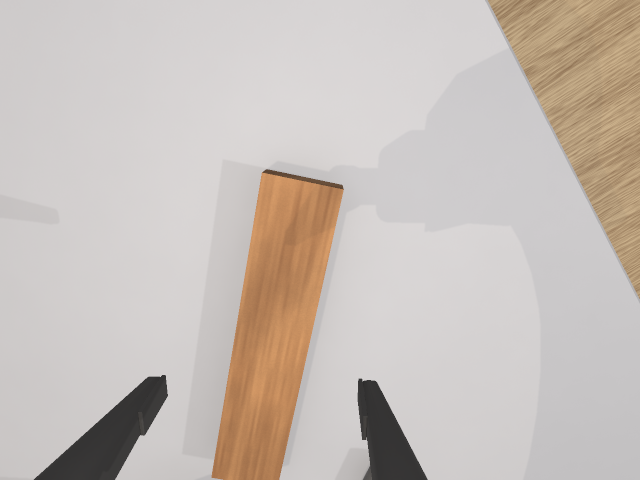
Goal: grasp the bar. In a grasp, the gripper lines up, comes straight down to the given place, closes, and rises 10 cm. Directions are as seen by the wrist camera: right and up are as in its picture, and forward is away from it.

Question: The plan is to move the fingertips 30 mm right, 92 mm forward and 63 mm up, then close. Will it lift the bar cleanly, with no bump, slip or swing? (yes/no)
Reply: no
